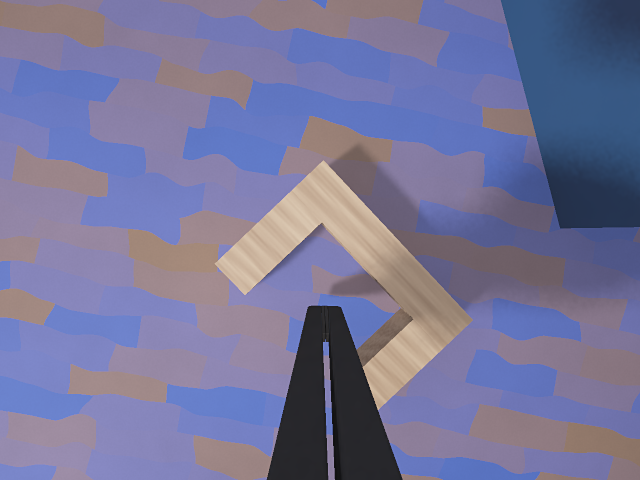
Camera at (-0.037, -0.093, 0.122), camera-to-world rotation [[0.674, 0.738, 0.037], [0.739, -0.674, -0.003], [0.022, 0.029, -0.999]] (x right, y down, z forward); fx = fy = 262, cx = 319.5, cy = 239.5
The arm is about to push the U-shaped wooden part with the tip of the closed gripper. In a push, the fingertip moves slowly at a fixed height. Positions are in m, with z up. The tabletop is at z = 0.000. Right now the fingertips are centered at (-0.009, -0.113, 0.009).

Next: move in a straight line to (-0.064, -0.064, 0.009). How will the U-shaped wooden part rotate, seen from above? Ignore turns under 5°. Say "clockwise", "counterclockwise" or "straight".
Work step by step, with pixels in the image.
The push goes from (324, 309) to (321, 139).
In the image, it goes mostly up.
The center of mass is at (354, 277).
The push's line passes left of the center of mass.
Pushing up, left of the center of mass, turns it clockwise.
Answer: clockwise
